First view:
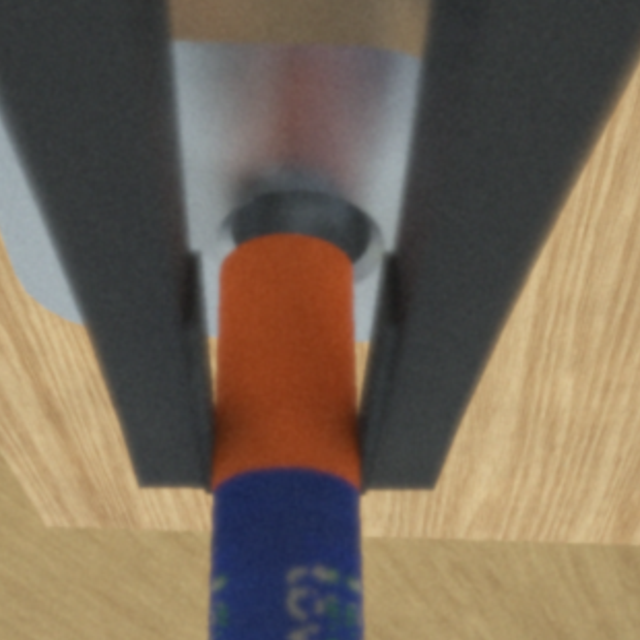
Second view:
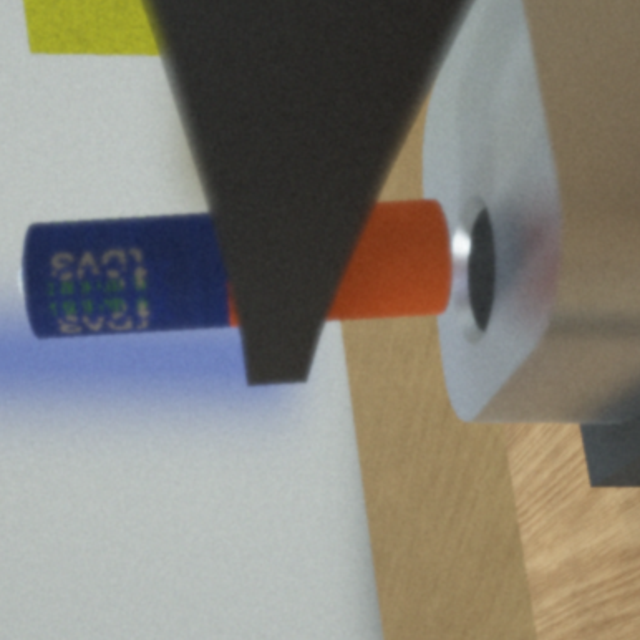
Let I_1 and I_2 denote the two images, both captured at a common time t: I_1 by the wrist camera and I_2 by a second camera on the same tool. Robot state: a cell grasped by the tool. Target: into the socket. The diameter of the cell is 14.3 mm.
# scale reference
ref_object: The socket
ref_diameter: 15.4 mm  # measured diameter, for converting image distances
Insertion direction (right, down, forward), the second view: [1.00, 0.01, 0.02]
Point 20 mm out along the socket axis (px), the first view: [289, 403]
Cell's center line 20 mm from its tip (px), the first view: [286, 439]
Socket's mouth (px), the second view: [472, 269]
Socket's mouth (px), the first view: [300, 246]
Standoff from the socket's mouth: 4 mm
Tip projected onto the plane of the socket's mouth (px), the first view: [288, 240]
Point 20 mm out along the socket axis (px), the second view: [311, 267]

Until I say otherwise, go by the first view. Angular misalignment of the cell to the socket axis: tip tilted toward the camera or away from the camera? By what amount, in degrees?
2 deg toward

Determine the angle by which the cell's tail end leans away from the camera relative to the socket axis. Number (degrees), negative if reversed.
+2
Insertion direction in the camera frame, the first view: [0.08, -0.88, 0.47]
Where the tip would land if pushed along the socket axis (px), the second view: [473, 256]
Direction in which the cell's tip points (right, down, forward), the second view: [1.00, -0.06, 0.01]
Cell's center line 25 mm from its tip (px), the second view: [236, 268]
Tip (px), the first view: [286, 271]
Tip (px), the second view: [439, 256]

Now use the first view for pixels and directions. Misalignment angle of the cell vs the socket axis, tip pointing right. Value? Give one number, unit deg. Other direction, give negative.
-3

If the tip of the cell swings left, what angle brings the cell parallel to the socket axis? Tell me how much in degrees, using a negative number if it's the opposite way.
-3
